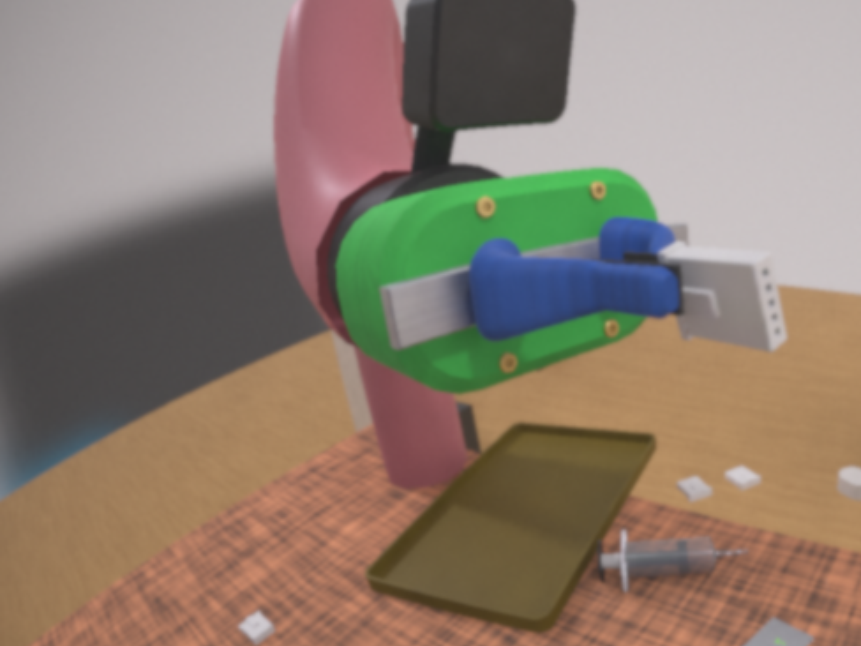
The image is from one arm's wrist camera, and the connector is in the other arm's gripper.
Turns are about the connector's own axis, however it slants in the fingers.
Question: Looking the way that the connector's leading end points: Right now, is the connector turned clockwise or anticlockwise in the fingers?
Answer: clockwise
